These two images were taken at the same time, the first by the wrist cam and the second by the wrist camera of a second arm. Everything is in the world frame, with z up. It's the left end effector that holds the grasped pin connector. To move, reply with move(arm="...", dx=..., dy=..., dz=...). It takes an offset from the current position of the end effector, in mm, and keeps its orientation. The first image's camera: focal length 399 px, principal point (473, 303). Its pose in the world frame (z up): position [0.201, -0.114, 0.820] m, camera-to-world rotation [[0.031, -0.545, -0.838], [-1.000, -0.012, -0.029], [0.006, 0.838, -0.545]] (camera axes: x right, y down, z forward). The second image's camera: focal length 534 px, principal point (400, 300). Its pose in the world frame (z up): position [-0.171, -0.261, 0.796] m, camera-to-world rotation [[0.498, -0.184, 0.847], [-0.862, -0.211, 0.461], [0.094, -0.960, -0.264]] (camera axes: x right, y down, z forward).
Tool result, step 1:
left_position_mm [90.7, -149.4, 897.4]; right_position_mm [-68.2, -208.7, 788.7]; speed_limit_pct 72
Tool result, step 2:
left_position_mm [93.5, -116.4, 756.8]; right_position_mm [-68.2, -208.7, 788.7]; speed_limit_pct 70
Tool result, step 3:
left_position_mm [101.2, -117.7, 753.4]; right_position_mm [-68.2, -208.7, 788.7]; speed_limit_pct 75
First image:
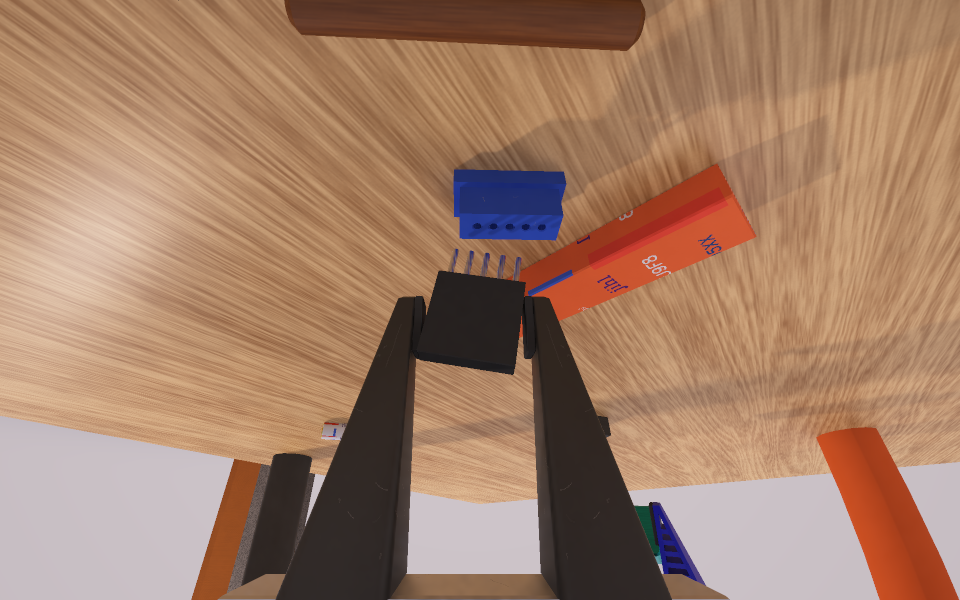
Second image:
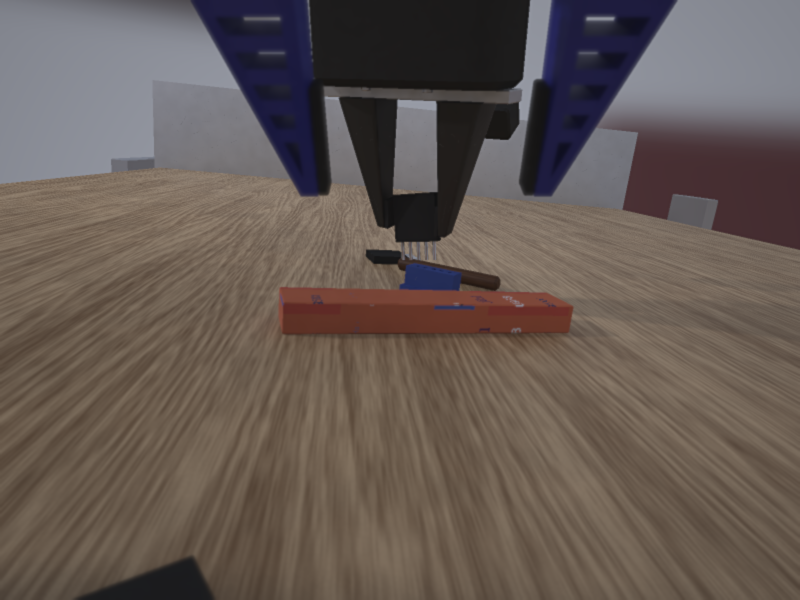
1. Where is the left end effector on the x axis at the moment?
101.2
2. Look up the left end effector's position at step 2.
[93.5, -116.4, 756.8]
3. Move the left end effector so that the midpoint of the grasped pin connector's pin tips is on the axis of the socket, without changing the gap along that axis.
move(arm="left", dx=7.1, dy=-6.7, dz=0.0)
